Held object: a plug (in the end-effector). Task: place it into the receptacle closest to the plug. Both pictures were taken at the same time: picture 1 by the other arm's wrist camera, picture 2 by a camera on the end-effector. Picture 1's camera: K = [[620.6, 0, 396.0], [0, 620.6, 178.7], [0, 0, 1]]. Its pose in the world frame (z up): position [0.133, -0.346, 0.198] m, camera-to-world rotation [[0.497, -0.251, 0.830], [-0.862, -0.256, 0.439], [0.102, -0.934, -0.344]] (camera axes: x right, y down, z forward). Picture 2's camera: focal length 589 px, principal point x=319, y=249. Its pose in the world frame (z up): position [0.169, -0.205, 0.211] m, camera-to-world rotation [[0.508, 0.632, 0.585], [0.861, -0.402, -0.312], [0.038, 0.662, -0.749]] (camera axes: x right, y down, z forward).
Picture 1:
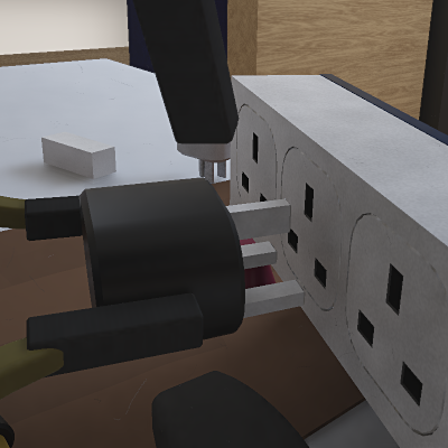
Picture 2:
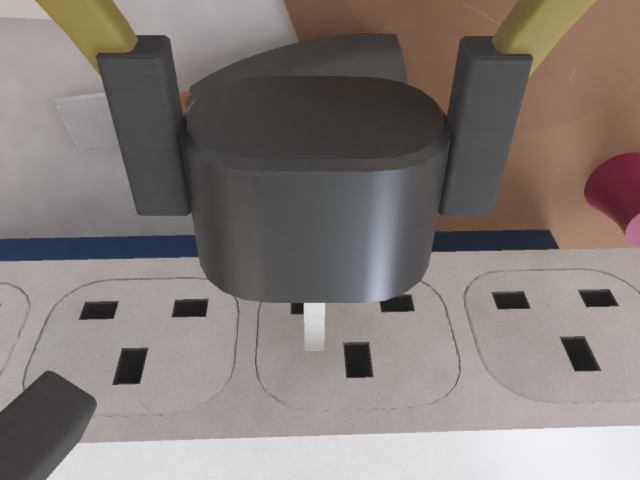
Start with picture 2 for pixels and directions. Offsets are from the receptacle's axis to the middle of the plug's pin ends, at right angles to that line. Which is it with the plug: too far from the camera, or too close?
Too close to the camera, 2.2 mm.
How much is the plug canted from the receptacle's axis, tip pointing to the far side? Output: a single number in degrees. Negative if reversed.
-1
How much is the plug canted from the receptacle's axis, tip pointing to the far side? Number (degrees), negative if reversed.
-1
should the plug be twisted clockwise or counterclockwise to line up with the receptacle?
counterclockwise
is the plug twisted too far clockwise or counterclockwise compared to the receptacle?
clockwise
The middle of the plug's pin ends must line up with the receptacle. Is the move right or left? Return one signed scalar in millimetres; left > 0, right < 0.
-9.4
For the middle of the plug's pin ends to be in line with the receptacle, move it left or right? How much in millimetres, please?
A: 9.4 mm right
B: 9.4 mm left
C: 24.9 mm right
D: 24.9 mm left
A
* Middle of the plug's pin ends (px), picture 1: x=288, y=240
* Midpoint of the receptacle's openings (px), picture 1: x=307, y=226
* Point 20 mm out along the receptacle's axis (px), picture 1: x=238, y=235
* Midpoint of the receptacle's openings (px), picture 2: x=355, y=333
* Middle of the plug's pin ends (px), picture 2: x=314, y=311
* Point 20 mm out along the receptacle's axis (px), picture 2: x=359, y=271
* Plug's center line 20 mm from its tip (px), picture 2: x=314, y=241
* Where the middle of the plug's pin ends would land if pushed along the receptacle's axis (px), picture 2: x=314, y=339
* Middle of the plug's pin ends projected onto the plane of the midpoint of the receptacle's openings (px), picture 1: x=320, y=235
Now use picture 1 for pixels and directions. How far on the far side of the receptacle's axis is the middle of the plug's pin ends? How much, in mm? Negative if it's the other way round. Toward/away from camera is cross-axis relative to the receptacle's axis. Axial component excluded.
-9.2
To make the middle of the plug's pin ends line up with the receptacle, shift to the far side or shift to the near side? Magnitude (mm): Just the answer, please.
9.2 mm to the far side
